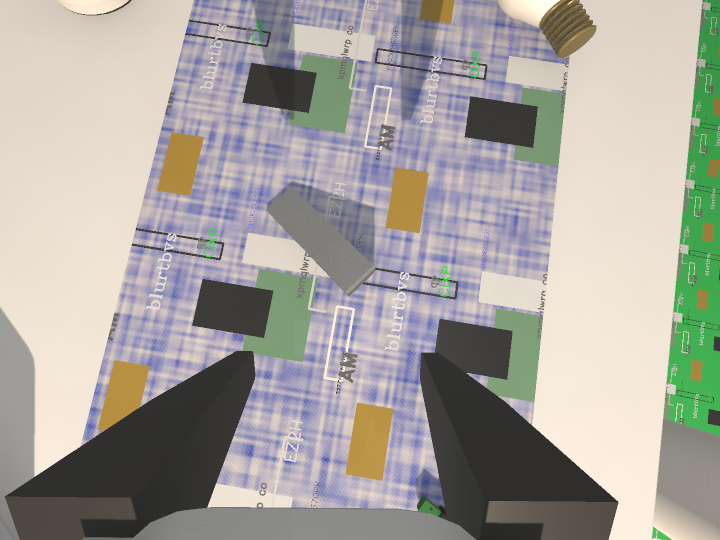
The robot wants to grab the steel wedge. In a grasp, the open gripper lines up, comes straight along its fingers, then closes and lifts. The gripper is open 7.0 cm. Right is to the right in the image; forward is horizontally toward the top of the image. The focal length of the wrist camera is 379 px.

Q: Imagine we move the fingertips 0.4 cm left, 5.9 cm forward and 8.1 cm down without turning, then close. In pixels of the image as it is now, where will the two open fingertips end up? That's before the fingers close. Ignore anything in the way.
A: (286, 257) and (393, 258)

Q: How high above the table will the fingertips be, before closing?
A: 0.9 cm

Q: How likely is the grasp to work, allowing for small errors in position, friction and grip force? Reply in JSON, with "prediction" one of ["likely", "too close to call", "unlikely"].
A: {"prediction": "likely"}

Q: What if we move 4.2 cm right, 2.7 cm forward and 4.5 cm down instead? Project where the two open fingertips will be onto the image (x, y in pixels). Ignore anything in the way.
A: (356, 304) and (483, 305)

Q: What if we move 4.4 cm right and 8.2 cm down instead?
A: (359, 349) and (469, 350)

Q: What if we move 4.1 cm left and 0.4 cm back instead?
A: (158, 373) and (324, 374)

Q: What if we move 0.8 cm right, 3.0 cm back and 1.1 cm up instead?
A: (263, 446) and (446, 447)

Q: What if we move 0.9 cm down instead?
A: (260, 361) and (417, 362)

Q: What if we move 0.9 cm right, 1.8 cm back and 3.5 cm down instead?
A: (290, 393) and (428, 394)

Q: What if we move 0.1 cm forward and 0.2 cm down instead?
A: (256, 360) and (419, 361)

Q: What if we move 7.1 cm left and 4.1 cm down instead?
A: (141, 355) and (273, 356)
